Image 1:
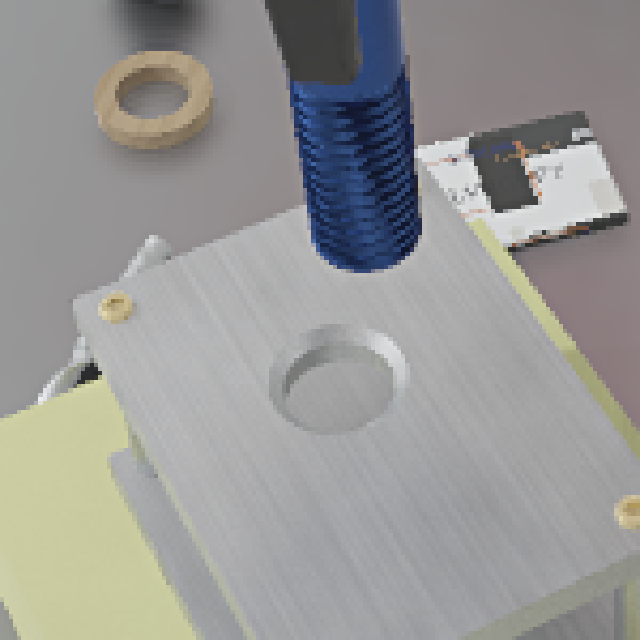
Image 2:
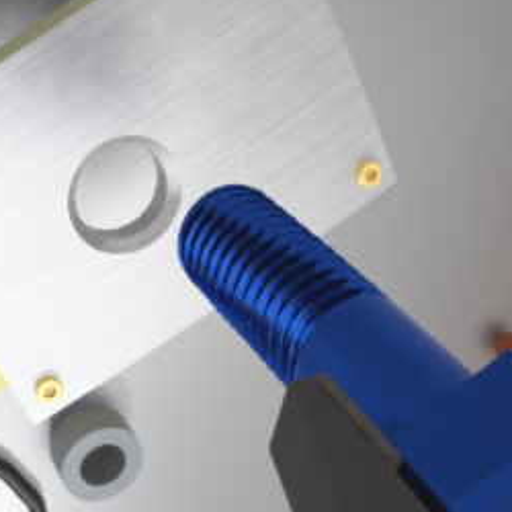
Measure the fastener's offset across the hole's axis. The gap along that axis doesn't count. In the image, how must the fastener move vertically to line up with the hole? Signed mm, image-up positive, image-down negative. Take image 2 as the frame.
-6.7 mm
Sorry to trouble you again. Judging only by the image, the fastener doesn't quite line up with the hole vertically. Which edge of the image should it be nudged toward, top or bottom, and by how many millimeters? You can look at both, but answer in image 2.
Bottom, 6.7 mm
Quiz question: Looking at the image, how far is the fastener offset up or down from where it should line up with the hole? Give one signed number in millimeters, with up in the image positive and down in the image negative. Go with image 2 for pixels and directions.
+6.7 mm
